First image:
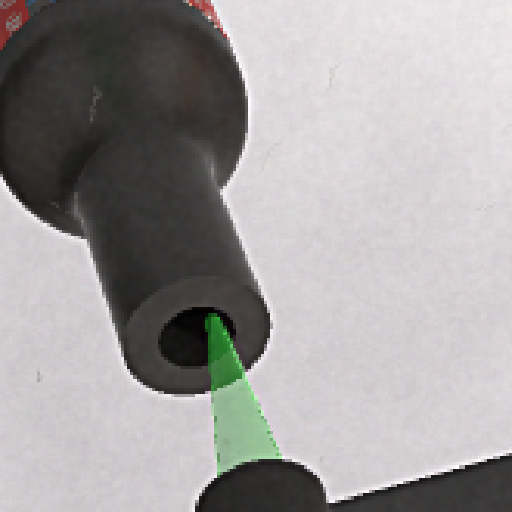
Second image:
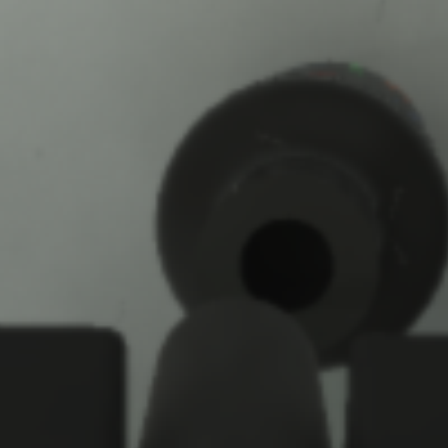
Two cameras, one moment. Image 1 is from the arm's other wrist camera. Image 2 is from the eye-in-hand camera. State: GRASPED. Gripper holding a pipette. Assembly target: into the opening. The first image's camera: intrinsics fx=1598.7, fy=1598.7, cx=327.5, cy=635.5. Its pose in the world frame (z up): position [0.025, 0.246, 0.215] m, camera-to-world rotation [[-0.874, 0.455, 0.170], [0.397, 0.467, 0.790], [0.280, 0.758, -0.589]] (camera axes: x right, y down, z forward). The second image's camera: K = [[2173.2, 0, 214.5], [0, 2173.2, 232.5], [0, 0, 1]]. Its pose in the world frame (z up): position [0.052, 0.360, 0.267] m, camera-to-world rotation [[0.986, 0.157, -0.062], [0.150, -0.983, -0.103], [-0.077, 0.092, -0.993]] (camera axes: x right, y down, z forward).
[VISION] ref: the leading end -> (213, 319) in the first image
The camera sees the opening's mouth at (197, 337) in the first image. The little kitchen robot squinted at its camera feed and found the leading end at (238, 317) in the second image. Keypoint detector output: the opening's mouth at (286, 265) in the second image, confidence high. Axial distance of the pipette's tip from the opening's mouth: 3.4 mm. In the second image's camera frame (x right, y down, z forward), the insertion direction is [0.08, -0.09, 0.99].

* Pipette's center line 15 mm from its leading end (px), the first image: (244, 442)
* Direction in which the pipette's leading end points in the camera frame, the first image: [-0.21, -0.77, 0.60]
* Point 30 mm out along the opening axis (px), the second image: (264, 319)
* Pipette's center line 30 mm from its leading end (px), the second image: (236, 404)
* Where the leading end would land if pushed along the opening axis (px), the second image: (241, 311)
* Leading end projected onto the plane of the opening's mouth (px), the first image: (204, 295)
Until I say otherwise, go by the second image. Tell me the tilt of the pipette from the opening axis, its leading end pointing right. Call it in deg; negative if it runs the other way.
-4
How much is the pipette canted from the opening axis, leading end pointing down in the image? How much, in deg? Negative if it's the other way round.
-2
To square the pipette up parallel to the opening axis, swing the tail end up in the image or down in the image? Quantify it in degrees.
Up, 2°
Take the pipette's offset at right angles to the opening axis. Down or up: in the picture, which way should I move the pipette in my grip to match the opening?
up
